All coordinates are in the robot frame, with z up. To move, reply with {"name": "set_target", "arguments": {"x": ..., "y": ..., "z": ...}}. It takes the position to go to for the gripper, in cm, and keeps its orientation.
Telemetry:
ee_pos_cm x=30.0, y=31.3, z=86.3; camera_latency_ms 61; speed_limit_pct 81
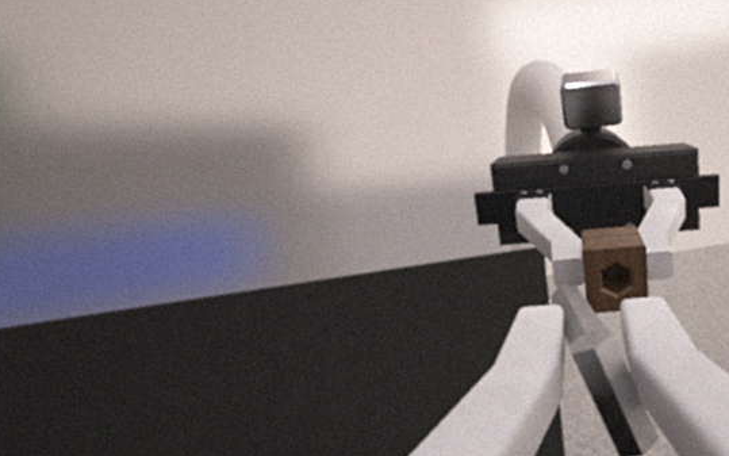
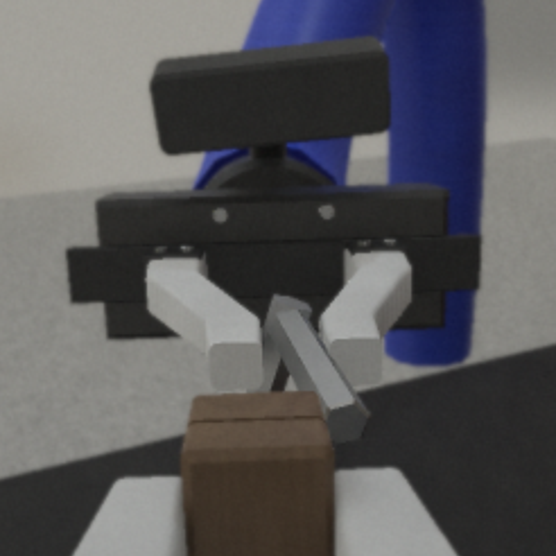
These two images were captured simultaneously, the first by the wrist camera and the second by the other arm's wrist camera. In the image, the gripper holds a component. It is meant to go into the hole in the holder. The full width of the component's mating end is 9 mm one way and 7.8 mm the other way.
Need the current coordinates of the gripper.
x=30.0, y=31.3, z=86.3
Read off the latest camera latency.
61 ms
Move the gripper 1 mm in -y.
{"name": "set_target", "arguments": {"x": 30.0, "y": 31.2, "z": 86.3}}
